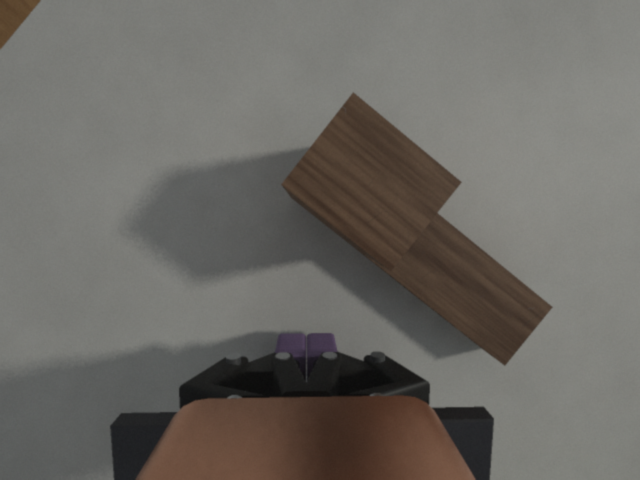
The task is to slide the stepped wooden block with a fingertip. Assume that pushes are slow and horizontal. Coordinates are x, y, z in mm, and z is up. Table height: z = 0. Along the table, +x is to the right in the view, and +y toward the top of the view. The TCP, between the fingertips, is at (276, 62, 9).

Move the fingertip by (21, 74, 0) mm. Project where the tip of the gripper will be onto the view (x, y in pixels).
(363, 169)

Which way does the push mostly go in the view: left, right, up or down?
up

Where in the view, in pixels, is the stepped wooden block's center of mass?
(395, 227)

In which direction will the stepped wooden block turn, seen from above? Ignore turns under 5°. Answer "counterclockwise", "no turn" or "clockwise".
clockwise

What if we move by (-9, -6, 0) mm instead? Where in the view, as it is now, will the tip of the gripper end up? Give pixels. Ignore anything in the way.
(282, 381)
